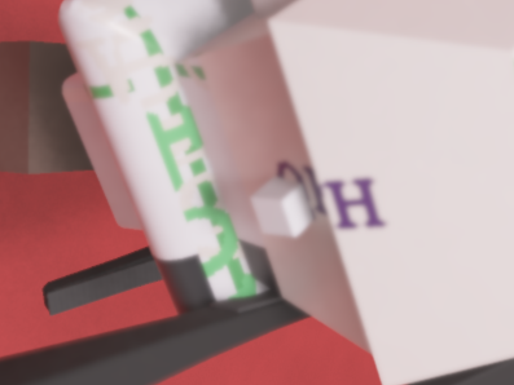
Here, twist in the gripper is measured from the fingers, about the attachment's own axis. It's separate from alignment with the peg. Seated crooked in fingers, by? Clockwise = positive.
-27.5°
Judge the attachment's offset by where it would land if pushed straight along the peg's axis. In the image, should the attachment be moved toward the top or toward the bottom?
Top
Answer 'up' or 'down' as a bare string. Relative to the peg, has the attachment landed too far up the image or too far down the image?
down
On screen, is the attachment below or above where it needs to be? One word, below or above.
below
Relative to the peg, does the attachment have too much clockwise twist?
No.
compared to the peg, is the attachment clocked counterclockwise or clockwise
counterclockwise
